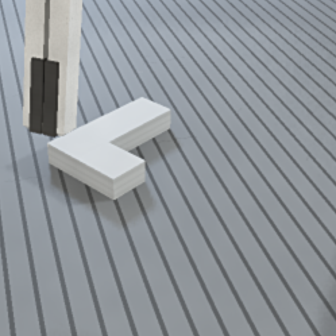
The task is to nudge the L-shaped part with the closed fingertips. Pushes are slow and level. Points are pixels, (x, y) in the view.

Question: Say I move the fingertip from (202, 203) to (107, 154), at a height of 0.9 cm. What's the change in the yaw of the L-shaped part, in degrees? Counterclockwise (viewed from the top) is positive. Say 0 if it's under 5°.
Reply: -19
